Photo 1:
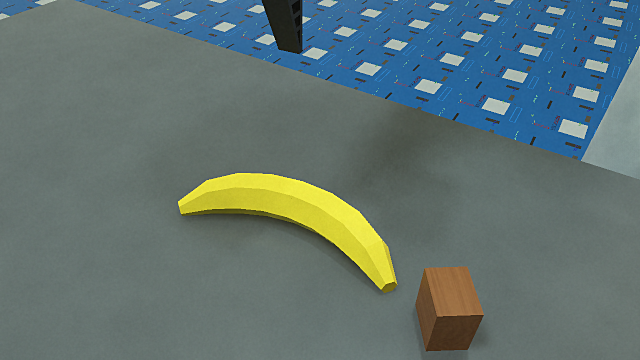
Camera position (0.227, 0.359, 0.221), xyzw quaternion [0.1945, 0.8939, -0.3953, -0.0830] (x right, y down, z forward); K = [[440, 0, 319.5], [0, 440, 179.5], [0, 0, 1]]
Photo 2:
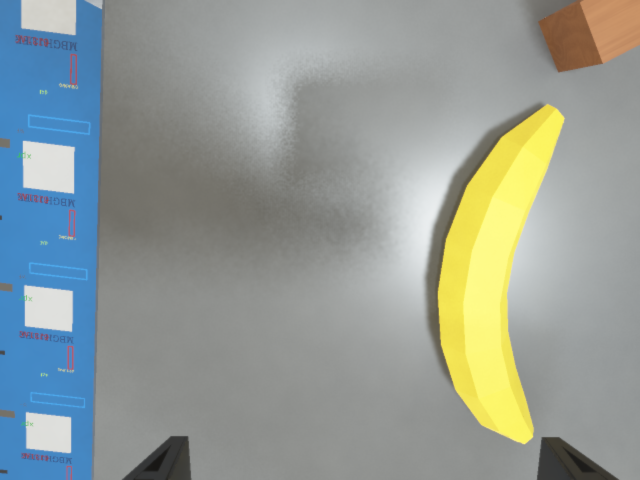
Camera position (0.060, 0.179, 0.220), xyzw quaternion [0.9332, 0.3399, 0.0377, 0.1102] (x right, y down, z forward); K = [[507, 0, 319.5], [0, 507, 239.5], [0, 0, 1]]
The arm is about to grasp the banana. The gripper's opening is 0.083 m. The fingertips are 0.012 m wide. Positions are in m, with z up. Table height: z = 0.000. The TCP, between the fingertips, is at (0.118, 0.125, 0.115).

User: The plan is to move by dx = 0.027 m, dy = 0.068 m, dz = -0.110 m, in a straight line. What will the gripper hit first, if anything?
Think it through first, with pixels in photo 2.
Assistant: Path of the gripper's tip: (364, 459) to (495, 223)
Height above the table: 0.115 m to 0.005 m
Nothing is in the way.
Answer: Nothing
